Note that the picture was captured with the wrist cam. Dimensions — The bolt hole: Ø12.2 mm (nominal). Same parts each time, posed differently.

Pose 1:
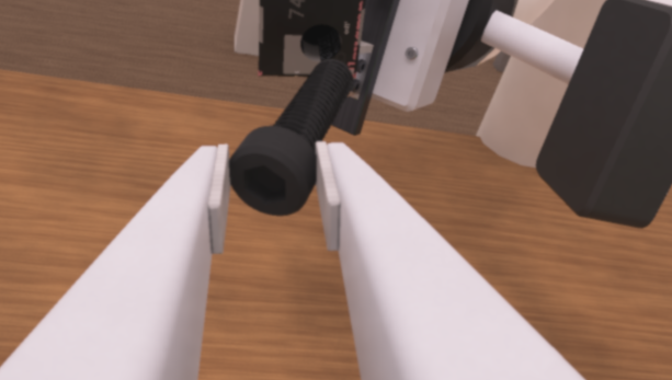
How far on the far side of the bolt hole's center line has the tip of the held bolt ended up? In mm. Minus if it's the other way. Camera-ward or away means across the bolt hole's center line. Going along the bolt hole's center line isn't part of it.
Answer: 1.6
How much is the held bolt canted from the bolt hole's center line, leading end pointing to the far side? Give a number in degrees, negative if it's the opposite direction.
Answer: 5
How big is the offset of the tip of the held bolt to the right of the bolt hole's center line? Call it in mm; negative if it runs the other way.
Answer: 1.9
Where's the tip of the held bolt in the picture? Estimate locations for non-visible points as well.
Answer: [333, 77]
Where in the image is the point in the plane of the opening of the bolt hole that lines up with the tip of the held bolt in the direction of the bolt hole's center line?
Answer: [327, 47]
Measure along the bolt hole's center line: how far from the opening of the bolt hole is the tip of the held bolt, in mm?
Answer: 18.0 mm

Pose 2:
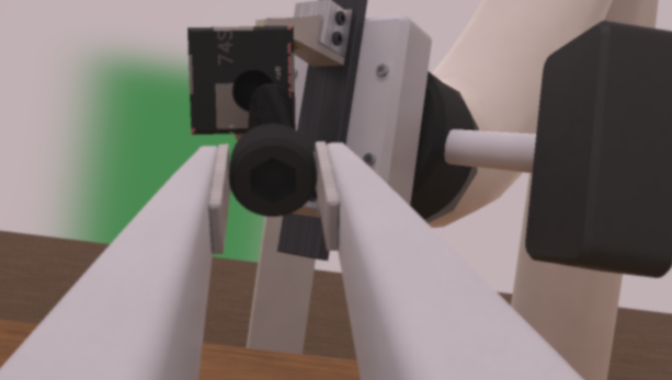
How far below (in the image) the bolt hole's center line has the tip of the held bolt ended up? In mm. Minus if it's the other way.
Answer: 3.3
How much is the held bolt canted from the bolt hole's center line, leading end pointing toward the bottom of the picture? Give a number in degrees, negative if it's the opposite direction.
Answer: -18
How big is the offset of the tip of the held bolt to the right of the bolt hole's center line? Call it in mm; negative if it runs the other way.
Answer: 4.9
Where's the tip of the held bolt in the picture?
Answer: [270, 103]
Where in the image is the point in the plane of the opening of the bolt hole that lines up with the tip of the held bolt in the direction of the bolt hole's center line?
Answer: [270, 102]
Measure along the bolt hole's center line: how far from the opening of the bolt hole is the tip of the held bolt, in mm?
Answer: Hard to tell from nearly end-on: probably 0 to 8 mm. A side view would settle it.

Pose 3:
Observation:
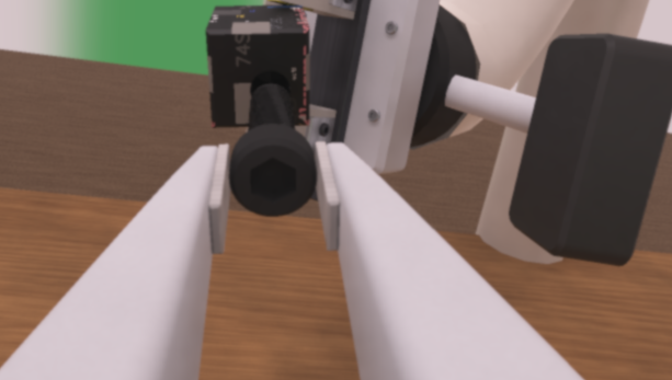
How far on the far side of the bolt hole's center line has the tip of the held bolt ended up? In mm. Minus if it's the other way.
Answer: 0.0
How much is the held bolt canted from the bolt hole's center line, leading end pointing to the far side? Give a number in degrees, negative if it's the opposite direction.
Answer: 0
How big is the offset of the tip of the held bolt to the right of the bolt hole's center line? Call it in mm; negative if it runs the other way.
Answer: 0.0
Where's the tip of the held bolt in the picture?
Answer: [270, 103]
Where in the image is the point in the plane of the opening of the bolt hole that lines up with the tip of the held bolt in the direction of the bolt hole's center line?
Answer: [270, 90]
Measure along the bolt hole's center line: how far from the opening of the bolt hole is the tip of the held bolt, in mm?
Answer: 11.5 mm

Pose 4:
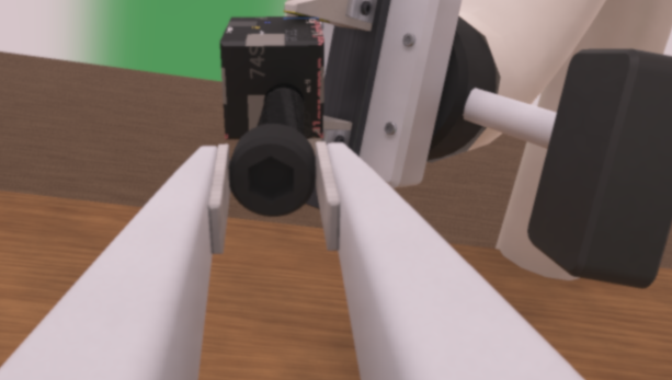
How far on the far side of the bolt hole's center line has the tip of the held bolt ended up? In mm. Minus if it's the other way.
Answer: -1.5
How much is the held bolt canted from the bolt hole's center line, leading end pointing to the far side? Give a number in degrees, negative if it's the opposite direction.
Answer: 1
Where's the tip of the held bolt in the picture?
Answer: [283, 107]
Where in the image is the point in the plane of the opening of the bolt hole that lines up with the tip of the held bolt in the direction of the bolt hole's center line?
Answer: [284, 97]
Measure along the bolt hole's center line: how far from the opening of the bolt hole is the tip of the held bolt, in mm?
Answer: 8.6 mm

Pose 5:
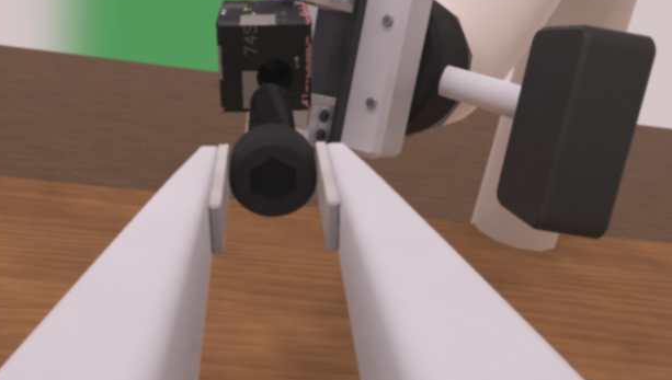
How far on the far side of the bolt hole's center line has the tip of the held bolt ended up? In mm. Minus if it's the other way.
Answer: -1.2
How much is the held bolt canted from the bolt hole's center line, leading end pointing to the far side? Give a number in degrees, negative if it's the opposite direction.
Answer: 0
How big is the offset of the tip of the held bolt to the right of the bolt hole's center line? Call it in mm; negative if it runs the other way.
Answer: -1.8
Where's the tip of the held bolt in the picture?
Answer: [270, 103]
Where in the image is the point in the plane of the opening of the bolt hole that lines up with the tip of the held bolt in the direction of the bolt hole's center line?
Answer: [269, 74]
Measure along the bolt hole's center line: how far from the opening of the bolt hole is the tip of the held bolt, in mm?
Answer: 27.5 mm

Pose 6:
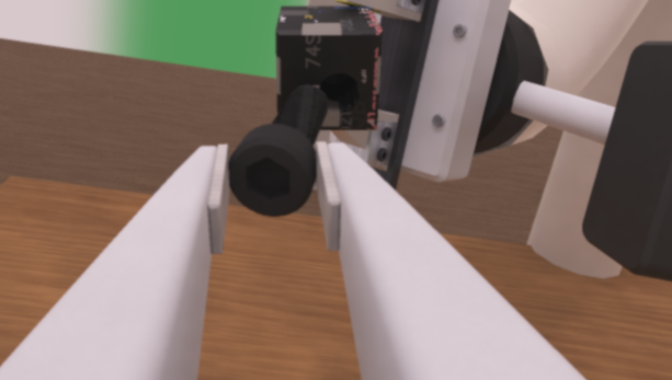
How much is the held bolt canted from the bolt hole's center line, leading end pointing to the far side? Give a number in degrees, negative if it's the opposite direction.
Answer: 1
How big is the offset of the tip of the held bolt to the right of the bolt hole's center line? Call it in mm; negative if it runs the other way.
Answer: -9.0
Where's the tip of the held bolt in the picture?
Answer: [308, 104]
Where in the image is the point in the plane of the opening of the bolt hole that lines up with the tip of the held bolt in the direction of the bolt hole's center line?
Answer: [308, 94]
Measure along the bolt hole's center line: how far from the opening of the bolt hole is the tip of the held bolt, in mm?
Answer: 8.3 mm

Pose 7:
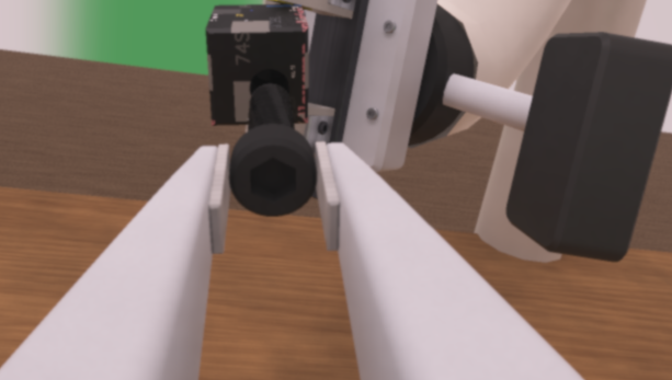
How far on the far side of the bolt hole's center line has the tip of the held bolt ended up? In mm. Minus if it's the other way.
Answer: -0.1
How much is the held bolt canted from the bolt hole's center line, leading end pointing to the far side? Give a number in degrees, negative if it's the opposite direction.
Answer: 0
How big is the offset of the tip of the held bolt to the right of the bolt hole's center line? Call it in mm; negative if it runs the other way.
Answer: 0.1
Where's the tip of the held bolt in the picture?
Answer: [270, 103]
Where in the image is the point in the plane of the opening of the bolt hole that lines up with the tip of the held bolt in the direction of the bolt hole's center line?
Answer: [269, 88]
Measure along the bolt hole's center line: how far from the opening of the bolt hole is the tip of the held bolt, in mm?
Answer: 13.5 mm
